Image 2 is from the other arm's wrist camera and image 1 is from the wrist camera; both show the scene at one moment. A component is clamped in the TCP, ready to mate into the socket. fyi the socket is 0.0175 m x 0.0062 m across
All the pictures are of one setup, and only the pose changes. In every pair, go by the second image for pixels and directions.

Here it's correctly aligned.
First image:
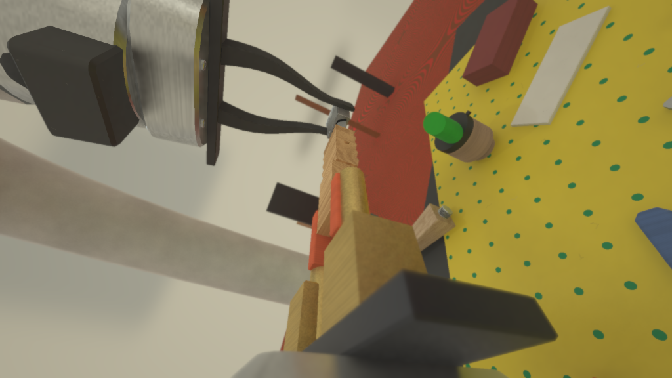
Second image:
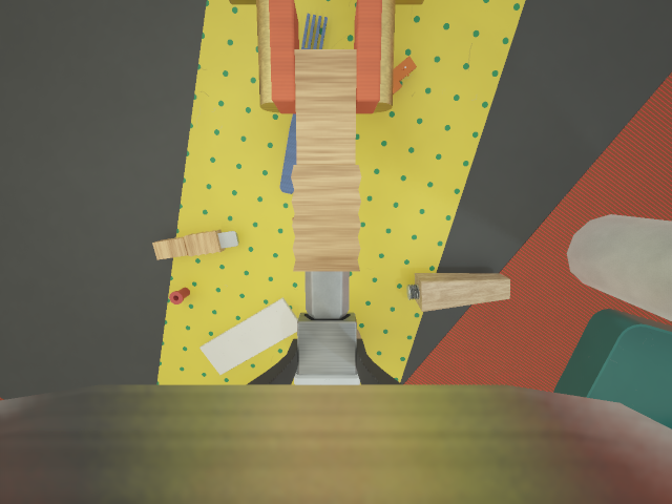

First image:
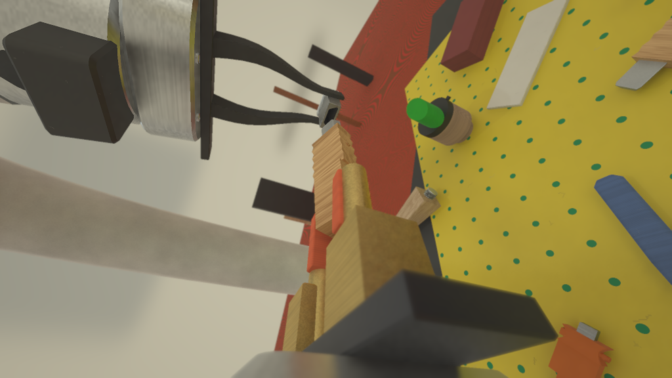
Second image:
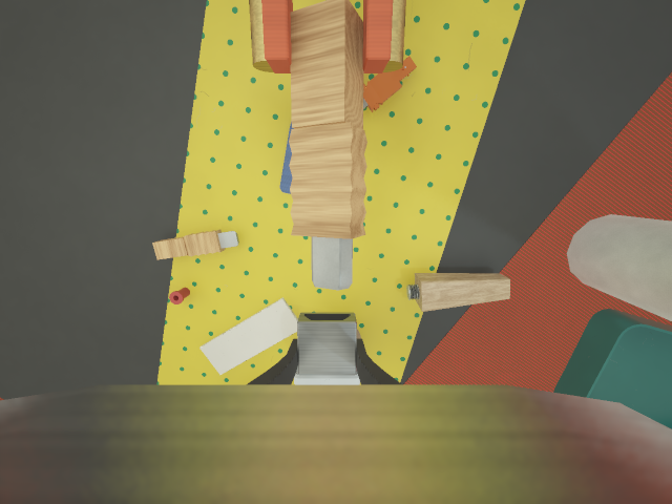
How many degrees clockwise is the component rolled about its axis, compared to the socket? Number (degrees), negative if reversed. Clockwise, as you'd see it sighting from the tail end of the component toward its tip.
26
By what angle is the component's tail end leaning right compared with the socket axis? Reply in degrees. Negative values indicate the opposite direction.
0
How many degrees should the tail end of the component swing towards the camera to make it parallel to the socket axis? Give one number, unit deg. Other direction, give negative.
0
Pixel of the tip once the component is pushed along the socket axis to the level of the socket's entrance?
(328,318)
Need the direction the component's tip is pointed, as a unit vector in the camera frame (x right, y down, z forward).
[0.00, 0.99, 0.15]

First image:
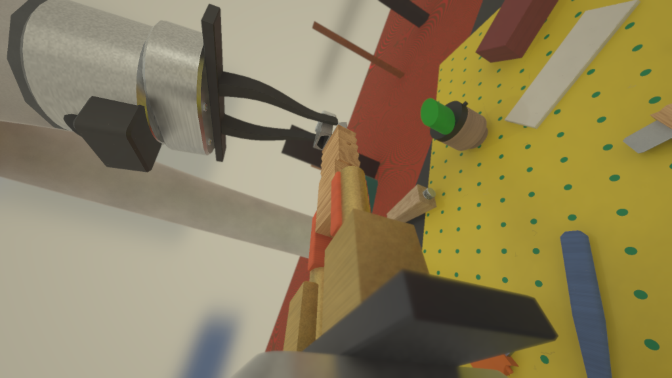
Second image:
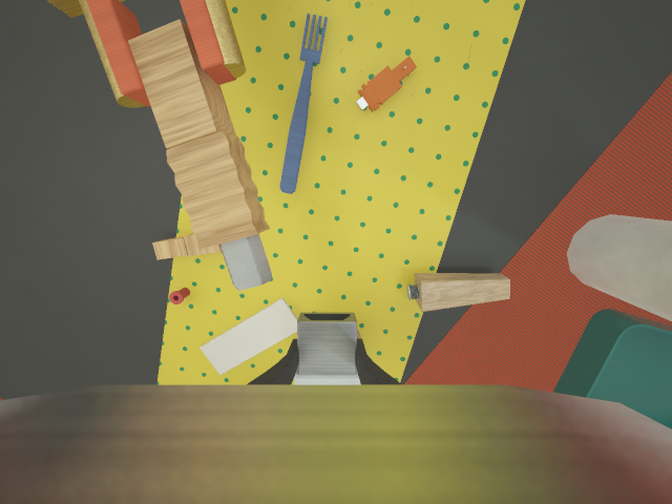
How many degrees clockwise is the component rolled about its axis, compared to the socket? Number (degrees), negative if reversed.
7
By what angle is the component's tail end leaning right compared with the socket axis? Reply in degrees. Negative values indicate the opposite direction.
-16
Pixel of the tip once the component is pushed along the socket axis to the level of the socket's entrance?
(253,312)
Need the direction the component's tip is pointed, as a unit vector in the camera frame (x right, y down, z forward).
[0.27, 0.95, 0.16]

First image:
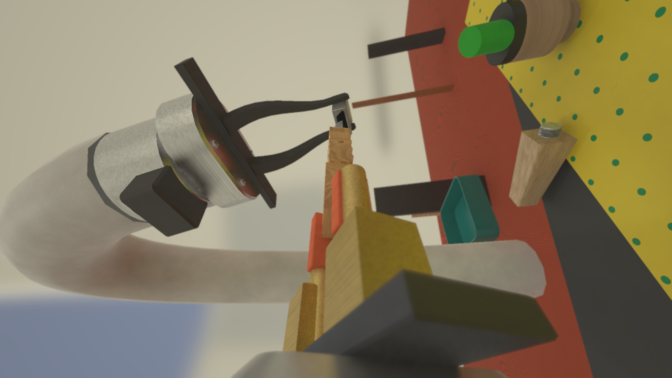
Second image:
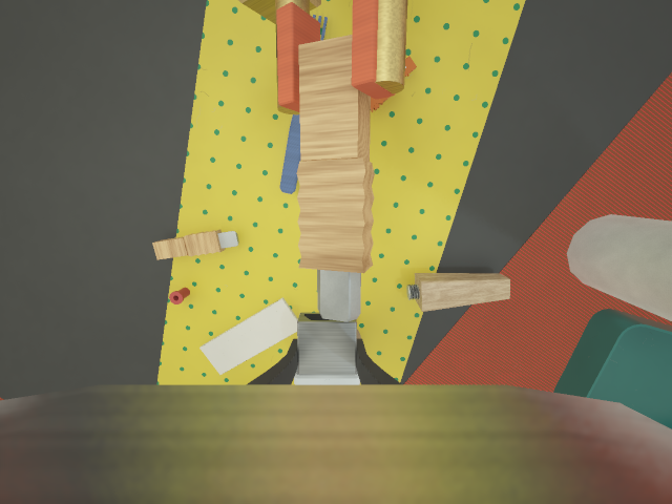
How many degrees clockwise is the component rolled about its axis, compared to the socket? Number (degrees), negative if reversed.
20
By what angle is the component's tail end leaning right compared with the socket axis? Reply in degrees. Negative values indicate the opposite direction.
0
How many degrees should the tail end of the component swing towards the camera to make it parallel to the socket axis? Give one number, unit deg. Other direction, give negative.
0
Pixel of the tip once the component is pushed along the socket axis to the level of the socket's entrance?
(336,321)
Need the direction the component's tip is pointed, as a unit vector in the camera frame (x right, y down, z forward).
[0.00, 0.99, 0.15]
